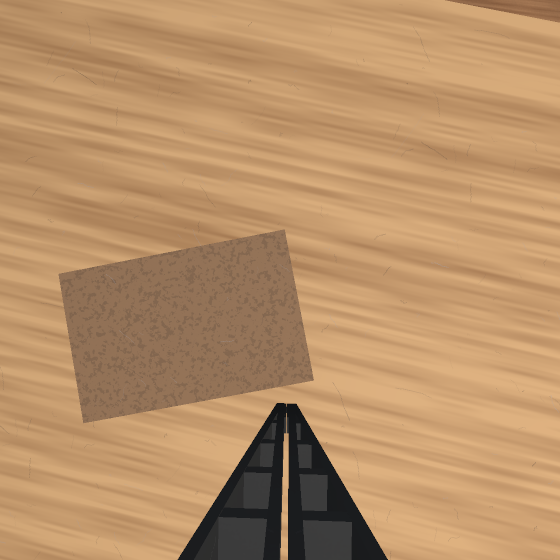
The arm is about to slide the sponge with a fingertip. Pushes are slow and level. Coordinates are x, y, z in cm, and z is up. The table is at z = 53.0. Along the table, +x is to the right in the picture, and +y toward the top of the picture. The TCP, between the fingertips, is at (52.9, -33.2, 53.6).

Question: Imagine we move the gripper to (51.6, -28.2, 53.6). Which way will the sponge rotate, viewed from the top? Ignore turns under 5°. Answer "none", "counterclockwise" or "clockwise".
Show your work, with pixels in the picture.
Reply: The push goes from (286, 410) to (259, 309).
In the picture, it goes mostly up.
The center of mass is at (194, 322). Projected to the push's height, it's at (199, 320).
The push's line passes right of the center of mass.
Pushing up, right of the center of mass, turns it counterclockwise.
Answer: counterclockwise
